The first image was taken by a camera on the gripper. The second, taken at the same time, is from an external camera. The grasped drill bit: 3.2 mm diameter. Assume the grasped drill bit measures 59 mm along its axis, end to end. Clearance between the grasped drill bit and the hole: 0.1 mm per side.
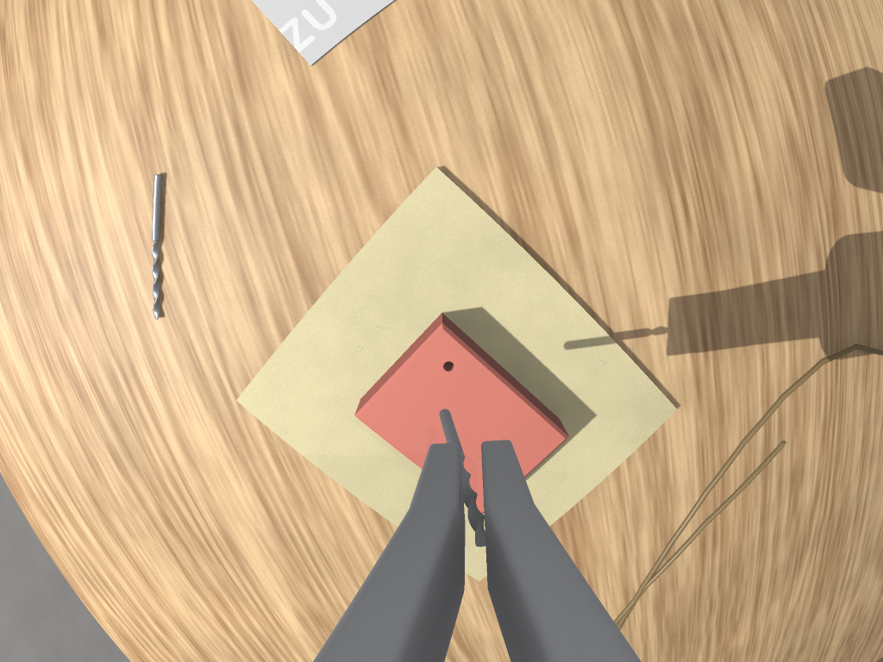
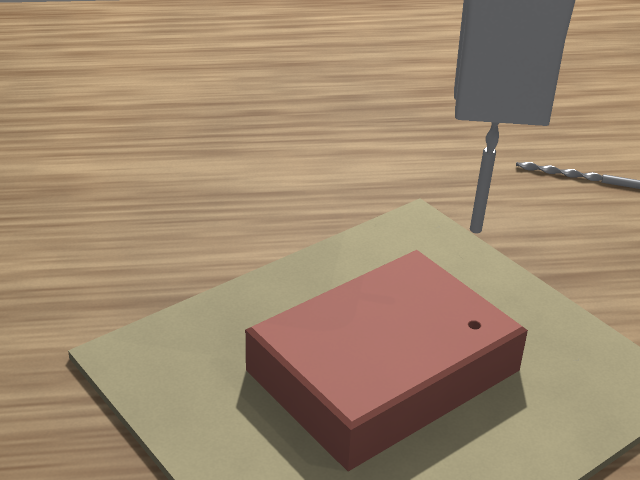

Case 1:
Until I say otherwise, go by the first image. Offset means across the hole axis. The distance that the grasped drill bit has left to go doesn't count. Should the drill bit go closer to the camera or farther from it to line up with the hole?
Closer

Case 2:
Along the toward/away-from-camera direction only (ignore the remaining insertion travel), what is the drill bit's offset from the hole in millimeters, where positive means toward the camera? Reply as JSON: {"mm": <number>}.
{"mm": -3.4}

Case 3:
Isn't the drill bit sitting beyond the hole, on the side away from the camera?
Yes

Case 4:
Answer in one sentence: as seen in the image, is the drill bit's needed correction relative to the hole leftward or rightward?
Its needed correction is rightward.

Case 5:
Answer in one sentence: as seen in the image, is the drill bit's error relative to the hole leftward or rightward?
Its error is leftward.

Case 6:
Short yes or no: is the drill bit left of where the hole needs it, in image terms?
Yes

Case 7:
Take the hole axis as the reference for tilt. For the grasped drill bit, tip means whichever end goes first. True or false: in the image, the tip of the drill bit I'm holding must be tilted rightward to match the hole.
True

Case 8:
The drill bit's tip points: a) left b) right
a

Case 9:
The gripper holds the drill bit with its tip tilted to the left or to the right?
The tip is tilted to the left.
